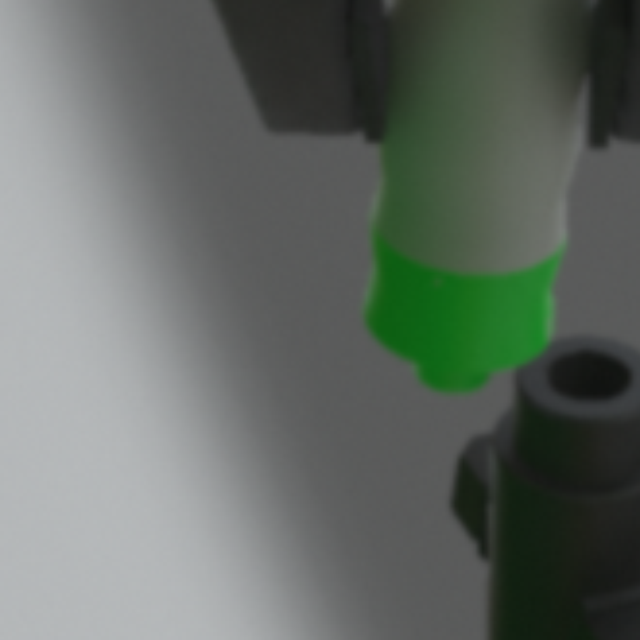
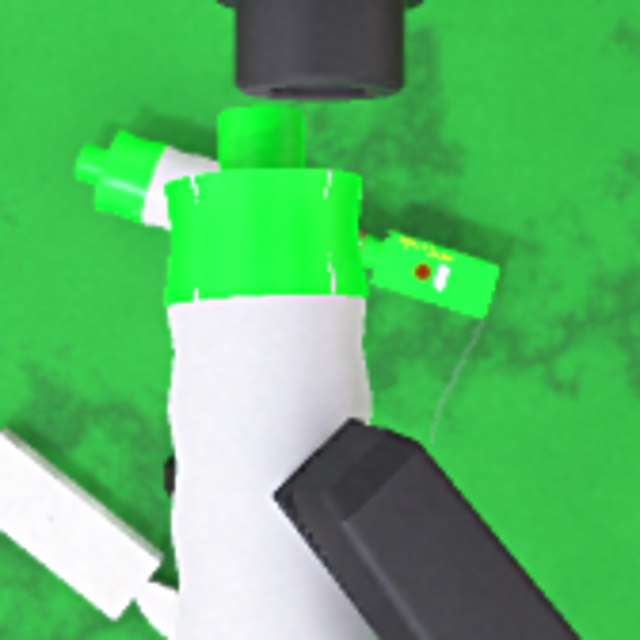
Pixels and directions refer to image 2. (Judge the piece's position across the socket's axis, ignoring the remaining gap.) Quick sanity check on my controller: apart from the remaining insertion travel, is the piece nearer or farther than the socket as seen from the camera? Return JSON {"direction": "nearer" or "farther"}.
{"direction": "farther"}

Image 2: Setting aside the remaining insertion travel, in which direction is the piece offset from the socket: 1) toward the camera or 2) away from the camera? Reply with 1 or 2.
2

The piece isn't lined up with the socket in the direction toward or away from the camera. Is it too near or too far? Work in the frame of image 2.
Too far

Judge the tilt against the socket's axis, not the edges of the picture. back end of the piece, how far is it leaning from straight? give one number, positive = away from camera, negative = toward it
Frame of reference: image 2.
-4°

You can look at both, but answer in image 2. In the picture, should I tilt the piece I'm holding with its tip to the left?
No

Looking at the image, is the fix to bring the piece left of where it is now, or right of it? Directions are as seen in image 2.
The fix is to bring it right.

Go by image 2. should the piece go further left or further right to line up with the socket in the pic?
further right

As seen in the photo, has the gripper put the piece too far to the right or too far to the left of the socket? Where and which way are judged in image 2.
It has put it too far to the left.
